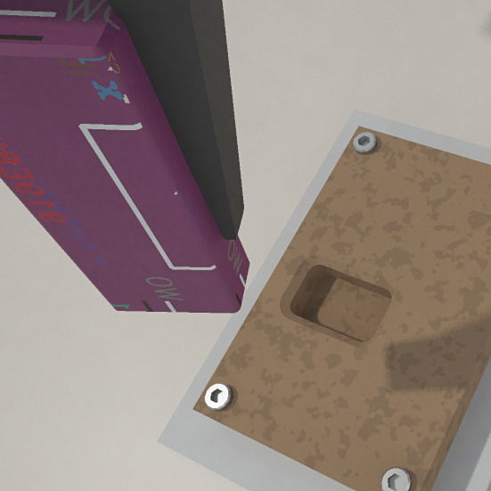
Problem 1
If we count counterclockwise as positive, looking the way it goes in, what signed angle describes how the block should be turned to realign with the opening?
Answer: -25.4°
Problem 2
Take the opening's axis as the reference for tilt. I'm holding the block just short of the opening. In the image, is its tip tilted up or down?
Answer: Down
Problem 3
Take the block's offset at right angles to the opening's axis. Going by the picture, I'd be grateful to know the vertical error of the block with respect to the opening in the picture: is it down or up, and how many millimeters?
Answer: Down, 16.1 mm
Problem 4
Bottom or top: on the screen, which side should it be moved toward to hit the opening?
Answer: top
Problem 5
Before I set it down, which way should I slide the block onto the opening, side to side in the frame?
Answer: Right
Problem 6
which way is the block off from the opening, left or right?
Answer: left
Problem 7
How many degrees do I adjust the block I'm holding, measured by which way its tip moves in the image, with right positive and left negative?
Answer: 11.5°
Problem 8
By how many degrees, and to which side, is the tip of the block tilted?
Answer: 11.5° to the left
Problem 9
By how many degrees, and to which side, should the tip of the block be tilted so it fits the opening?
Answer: 11.5° to the right
